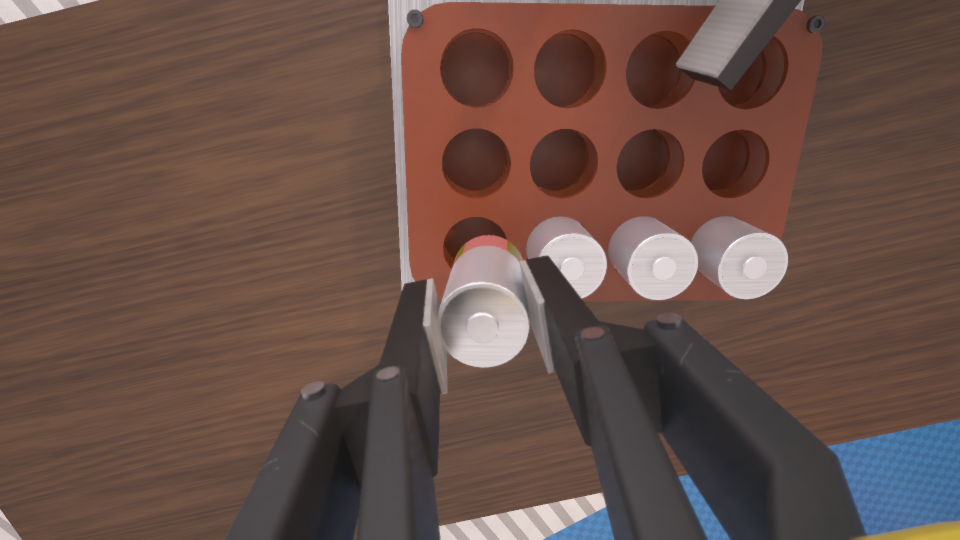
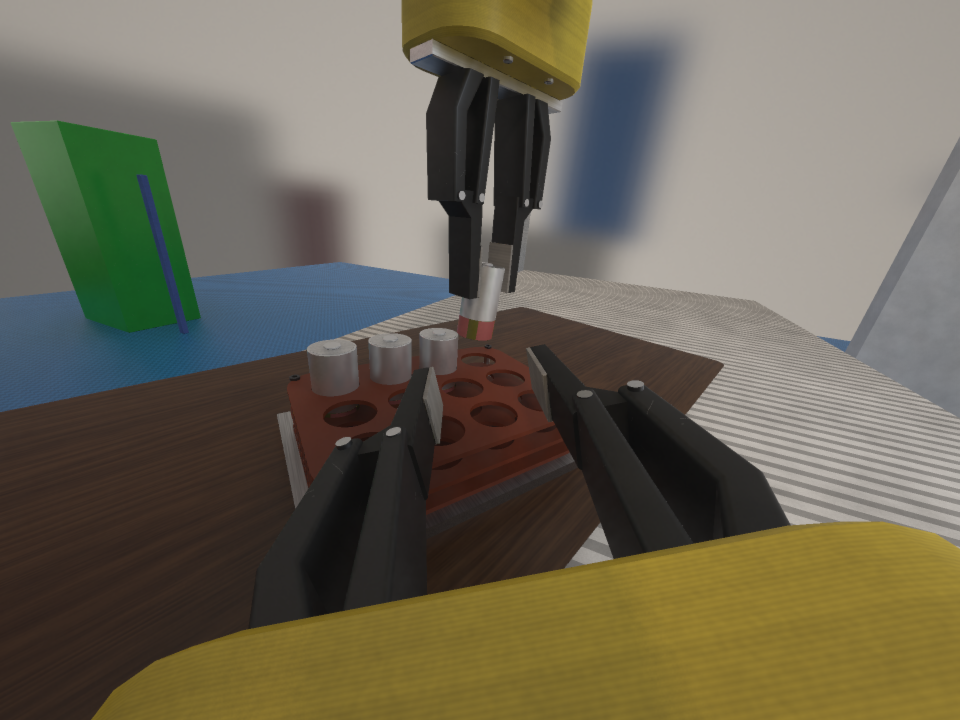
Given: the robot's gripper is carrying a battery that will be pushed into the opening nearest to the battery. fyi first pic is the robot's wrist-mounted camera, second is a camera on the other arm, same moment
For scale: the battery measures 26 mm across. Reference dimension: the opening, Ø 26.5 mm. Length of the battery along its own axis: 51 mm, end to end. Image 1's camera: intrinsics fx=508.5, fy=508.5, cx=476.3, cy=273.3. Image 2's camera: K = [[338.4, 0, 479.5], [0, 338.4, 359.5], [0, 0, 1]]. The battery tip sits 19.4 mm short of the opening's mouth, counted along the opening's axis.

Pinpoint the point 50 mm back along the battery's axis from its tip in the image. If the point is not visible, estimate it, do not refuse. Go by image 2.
(486, 264)

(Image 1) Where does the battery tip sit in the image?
(488, 268)

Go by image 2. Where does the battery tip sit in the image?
(474, 335)

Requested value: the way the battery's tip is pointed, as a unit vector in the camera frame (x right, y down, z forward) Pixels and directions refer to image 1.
[0.06, -0.33, 0.94]

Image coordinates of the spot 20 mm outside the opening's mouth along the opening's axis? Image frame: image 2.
(480, 334)

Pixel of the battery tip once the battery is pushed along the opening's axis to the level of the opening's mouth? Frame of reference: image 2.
(472, 359)

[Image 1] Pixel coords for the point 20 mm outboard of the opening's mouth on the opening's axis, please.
(477, 265)

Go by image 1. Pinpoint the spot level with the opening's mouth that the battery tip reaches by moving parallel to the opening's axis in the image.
(485, 252)

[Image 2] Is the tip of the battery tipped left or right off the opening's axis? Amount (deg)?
left, 5 degrees

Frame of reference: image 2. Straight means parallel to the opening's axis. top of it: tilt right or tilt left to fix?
left

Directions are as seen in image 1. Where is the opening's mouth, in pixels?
(475, 248)

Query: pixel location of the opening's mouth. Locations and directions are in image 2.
(478, 359)

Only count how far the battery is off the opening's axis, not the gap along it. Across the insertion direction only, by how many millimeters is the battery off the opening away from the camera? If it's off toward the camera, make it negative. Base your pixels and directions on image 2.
-0.8 mm

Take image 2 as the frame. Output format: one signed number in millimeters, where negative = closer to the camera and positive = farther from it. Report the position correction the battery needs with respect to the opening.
0.8

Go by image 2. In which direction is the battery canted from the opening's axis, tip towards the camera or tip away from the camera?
towards
